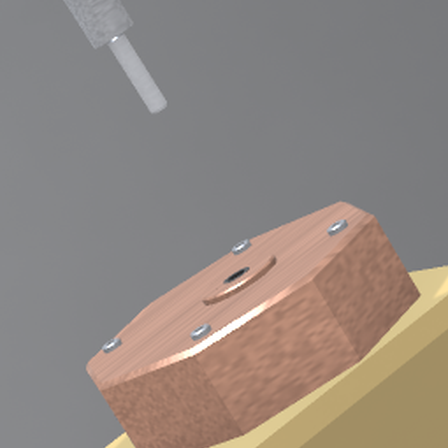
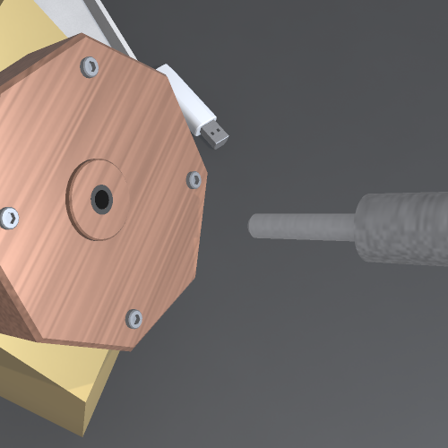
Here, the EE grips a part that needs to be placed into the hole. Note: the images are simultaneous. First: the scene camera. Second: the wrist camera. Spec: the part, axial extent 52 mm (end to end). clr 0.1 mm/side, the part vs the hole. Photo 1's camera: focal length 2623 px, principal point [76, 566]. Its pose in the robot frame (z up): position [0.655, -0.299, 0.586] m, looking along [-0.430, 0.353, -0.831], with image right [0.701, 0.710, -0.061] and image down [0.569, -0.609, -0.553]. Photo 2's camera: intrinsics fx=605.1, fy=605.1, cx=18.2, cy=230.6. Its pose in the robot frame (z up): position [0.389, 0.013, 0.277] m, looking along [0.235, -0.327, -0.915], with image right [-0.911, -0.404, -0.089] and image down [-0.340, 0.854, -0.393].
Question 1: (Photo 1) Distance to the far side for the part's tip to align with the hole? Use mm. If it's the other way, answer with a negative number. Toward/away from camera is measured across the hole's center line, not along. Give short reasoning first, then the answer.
Photo 1: tip at [160, 110], hole at [236, 275]
Photo 2: tip at [252, 225], hole at [101, 199]
Let g be the gap along the axis, d the offset away from photo 1's camera, and s the offset to the right in photo 1
s ≈ 4.4 mm
In photo 1 it looks 37.6 mm out along the axis: 0.98 g + 0.19 d = 37.6
In photo 2 it looks 5.8 mm across the axis (down is positive): 0.9 d + 0.44 s = 5.8
Solving: g = 37.5 mm, d = 4.3 mm
Final answer: -4.3
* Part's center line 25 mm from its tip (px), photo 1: [95, 7]
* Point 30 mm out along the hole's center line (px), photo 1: [162, 154]
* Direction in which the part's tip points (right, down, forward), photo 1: [0.54, 0.81, 0.22]
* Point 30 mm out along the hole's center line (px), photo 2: [219, 192]
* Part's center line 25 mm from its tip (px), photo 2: [425, 228]
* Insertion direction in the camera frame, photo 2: [-0.58, 0.00, 0.81]
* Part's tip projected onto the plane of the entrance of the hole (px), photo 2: [96, 227]
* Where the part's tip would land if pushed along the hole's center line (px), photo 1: [252, 261]

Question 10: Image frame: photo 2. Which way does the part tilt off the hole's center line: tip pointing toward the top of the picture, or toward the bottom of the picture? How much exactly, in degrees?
Up, 1 deg
